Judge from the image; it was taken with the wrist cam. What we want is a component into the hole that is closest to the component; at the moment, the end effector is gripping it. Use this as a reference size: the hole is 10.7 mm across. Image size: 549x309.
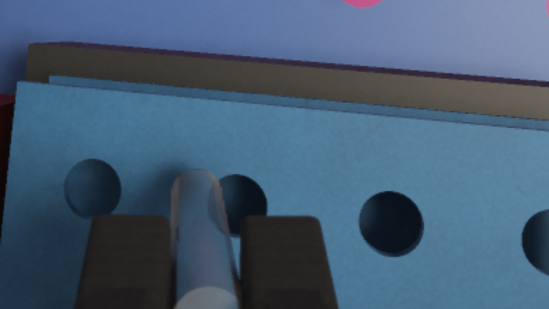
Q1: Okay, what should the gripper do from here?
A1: Swing the component's rear end 9° left and 7° up in the image, pivoting on its leading end. Shift the component 6.2 mm right and 4.0 mm down in the image. Then slide it straight in.
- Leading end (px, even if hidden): (196, 191)
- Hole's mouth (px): (236, 206)
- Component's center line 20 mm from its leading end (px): (201, 244)
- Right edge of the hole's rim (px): (267, 207)
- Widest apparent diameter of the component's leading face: 45 px
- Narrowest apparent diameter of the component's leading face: 44 px
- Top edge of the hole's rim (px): (236, 174)
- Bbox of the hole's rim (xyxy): [206, 174, 267, 238]

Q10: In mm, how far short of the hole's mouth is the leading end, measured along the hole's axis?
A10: Hard to tell when looking along the axis: probably 0 to 14 mm. A look from the side would help.
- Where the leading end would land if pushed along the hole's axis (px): (201, 181)
